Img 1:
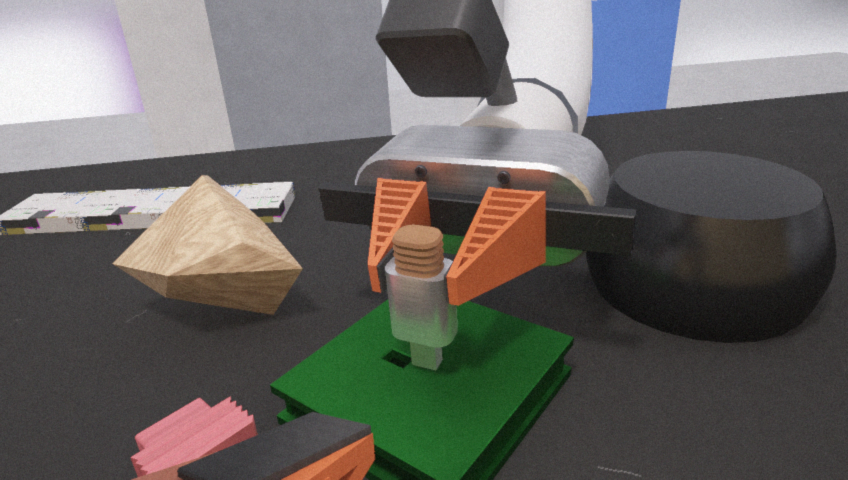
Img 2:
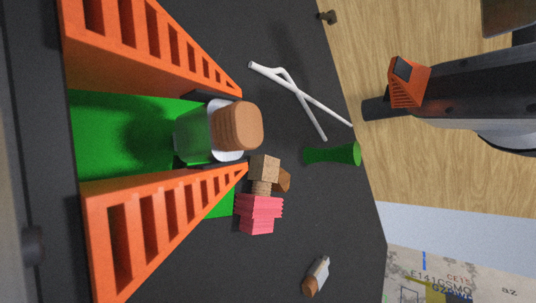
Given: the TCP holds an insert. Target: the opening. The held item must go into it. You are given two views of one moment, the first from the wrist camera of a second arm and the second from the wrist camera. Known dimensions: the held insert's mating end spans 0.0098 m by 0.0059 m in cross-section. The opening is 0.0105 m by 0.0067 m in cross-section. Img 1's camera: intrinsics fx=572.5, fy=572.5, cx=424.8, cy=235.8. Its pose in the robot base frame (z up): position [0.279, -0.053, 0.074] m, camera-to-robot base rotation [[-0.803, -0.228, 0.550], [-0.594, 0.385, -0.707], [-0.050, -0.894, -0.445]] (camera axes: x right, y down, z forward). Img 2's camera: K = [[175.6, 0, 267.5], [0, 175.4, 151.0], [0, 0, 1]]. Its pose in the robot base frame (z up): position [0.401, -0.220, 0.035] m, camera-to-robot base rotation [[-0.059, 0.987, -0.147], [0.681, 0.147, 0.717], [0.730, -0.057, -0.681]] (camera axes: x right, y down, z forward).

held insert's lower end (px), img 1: (427, 362)
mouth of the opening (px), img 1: (397, 357)
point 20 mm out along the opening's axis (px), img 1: (393, 314)
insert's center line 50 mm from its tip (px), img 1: (418, 246)
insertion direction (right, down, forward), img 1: [0.05, 0.89, 0.44]
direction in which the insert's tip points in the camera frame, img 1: [0.06, 0.87, 0.48]
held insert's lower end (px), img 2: (179, 141)
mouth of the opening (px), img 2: (179, 165)
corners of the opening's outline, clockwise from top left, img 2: (174, 154), (187, 156), (185, 175), (171, 174)
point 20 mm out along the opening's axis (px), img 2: (196, 165)
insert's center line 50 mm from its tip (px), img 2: (241, 126)
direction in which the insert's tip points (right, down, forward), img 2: [-0.76, 0.07, 0.65]
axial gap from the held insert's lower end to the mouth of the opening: 1.3 mm
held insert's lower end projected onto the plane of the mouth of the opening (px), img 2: (178, 142)
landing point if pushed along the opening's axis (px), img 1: (427, 365)
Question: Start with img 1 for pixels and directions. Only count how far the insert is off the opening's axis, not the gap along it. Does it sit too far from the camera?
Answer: No.
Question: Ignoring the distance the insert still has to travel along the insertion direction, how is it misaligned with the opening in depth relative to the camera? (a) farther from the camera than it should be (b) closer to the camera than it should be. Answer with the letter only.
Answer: b
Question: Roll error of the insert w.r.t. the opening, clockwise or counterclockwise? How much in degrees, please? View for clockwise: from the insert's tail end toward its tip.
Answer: counterclockwise, 13 deg
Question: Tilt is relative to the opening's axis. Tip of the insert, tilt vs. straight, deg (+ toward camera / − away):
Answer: -2°
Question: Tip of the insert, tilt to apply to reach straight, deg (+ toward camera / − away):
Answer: 2°
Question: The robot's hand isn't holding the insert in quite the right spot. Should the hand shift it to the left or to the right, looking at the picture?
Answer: It should shift it to the left.
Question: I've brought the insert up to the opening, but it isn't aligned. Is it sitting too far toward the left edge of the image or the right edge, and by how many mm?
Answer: The right edge, 10.9 mm
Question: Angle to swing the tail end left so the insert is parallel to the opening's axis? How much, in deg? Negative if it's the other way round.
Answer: -1
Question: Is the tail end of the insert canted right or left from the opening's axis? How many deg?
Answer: left, 1 deg
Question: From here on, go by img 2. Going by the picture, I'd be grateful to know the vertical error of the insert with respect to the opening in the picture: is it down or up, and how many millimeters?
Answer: Up, 12.5 mm
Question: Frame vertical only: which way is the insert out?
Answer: Toward the top
